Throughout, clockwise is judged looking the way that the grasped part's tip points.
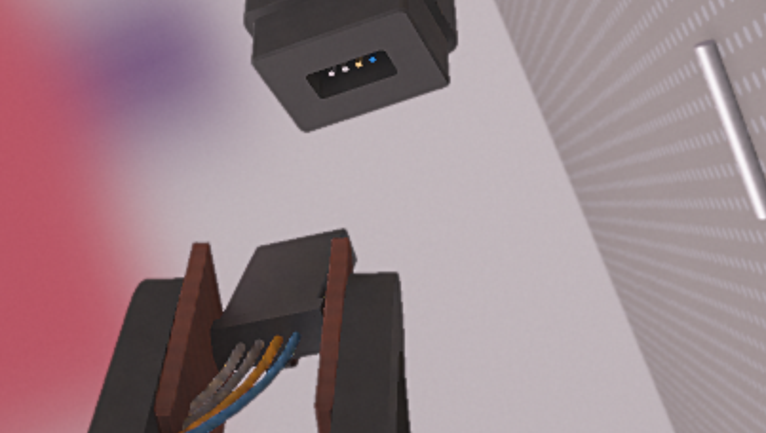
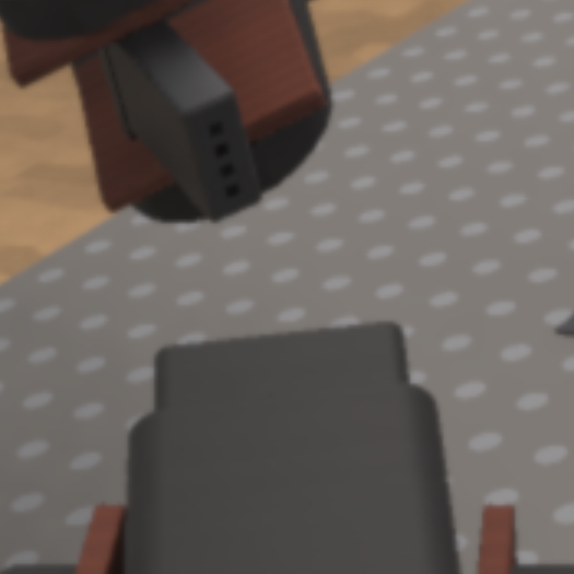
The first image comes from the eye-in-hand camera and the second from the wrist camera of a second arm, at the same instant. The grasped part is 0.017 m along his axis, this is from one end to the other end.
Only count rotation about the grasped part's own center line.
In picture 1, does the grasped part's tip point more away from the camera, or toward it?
Away

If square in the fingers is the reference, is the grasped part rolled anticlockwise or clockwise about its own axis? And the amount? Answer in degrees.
14° anticlockwise

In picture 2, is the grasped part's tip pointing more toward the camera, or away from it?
Toward
